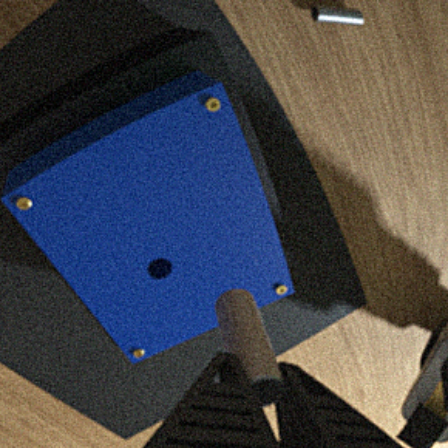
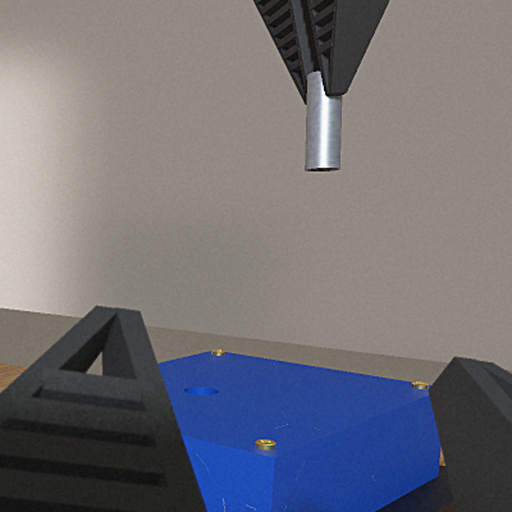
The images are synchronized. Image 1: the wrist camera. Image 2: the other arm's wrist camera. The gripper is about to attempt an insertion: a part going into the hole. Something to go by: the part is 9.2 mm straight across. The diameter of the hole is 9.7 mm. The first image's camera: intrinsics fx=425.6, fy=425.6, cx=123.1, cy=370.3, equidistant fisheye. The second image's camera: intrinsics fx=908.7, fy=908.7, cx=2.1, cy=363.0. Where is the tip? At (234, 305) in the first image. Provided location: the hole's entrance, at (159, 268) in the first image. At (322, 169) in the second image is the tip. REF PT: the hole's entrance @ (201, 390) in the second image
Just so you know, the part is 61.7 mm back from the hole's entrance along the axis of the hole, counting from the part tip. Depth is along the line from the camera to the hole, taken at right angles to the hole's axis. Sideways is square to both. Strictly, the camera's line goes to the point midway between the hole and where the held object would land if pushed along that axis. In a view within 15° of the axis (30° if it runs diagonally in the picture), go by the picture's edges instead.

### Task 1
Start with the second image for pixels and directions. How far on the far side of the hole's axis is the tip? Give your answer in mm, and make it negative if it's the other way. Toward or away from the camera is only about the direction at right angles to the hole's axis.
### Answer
13.4
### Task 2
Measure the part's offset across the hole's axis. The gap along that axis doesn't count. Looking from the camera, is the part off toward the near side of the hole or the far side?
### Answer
Far side
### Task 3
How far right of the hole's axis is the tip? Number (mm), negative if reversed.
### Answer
29.2
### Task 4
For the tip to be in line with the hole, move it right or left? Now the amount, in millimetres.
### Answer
29.2 mm left
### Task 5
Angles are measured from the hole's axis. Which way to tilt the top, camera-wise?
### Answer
Toward the camera.
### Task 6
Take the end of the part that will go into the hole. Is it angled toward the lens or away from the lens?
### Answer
Toward the lens
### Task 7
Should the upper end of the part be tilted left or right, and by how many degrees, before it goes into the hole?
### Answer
Right, 1.9 degrees
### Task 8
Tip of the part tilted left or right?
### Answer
Right
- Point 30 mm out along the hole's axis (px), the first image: (176, 320)
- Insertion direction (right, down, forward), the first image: [-0.12, -0.74, 0.67]
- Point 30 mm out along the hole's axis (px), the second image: (206, 286)
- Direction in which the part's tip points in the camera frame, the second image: [0.00, 1.00, 0.08]
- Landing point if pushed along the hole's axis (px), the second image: (307, 386)
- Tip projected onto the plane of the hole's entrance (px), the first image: (175, 191)
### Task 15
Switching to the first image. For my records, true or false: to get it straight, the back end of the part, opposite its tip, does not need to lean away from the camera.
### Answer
False
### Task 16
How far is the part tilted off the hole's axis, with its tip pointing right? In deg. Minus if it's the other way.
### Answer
5.5
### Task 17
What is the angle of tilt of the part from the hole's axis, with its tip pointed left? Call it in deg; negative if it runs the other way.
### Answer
-5.5
